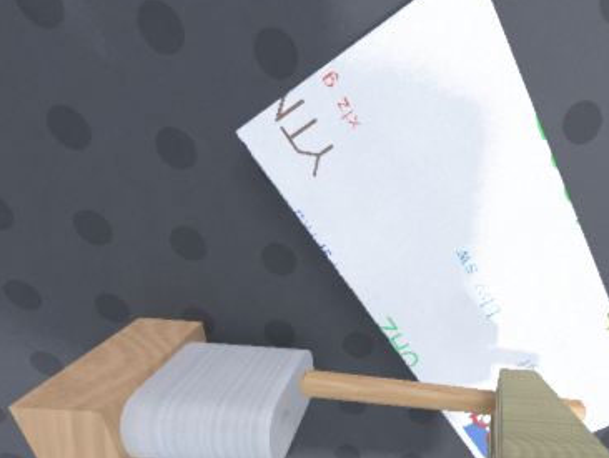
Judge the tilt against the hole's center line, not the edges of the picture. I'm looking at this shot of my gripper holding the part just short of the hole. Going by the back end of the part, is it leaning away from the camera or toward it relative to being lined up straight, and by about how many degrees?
Away from the camera, 3°
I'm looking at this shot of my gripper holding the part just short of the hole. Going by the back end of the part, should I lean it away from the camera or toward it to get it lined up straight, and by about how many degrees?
Toward the camera, 3°
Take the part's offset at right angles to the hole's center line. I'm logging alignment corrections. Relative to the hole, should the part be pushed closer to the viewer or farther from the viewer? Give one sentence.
It should be pushed farther from the viewer.
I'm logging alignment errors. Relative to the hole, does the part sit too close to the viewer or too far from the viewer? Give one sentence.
It sits too close to the viewer.
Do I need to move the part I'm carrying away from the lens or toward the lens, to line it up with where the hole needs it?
I need to move it away from the lens.
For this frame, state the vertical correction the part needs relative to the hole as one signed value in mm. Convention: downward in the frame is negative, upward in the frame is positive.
-9.5 mm
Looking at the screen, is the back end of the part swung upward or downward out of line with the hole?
downward
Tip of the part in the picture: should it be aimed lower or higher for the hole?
lower
